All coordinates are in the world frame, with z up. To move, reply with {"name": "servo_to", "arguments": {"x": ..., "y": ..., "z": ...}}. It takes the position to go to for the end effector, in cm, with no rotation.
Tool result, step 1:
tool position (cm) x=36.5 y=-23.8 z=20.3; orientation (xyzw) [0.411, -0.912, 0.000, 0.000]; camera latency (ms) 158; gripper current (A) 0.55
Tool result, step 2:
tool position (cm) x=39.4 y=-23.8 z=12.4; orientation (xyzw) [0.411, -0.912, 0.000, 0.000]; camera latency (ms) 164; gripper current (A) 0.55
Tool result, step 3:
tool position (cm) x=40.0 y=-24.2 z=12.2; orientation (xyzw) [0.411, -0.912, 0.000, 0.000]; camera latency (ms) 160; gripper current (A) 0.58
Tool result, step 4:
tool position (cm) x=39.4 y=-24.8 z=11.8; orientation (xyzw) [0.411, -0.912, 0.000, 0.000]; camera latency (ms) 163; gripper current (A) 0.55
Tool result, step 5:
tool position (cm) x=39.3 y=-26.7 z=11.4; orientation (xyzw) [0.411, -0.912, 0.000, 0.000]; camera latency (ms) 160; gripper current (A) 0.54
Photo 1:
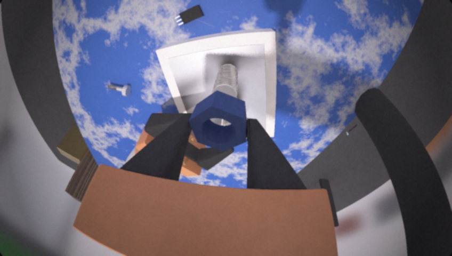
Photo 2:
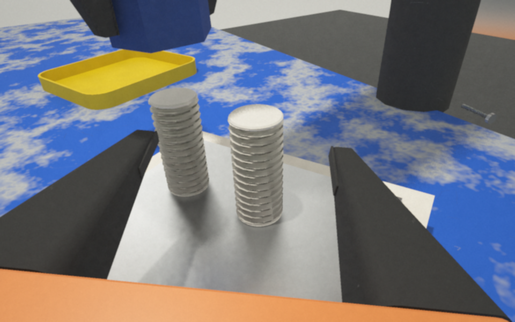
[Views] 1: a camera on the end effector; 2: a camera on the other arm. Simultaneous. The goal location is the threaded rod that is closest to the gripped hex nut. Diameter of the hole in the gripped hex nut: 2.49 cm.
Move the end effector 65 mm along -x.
{"name": "servo_to", "arguments": {"x": 32.8, "y": -26.7, "z": 11.4}}
